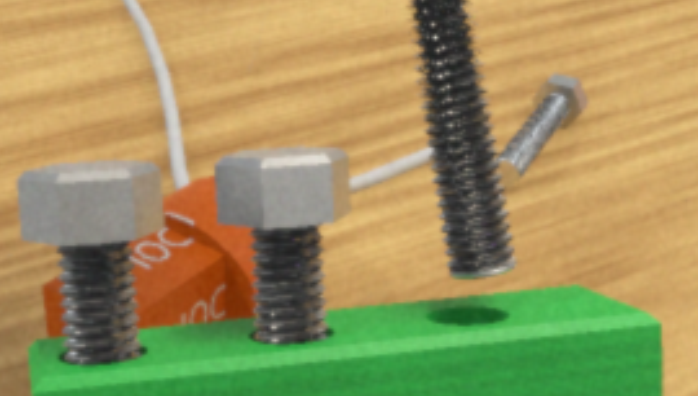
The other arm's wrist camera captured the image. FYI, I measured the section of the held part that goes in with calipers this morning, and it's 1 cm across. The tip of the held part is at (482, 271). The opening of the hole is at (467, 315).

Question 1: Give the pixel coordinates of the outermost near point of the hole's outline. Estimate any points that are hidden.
(467, 325)
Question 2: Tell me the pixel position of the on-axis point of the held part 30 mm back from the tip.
(447, 58)
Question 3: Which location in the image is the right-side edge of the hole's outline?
(509, 315)
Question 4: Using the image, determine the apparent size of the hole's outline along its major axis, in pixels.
84 px
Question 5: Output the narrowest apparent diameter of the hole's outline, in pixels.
19 px
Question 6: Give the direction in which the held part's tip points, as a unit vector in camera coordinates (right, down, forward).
[0.19, 0.97, 0.15]
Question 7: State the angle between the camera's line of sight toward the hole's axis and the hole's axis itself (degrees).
77°
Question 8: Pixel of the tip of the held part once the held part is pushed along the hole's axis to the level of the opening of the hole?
(483, 307)
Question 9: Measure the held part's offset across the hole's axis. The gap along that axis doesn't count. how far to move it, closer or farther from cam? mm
closer, 4.7 mm
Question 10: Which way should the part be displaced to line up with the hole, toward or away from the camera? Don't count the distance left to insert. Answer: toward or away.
toward
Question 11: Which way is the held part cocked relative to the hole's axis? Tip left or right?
Right
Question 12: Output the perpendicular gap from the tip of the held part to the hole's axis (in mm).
5.2 mm
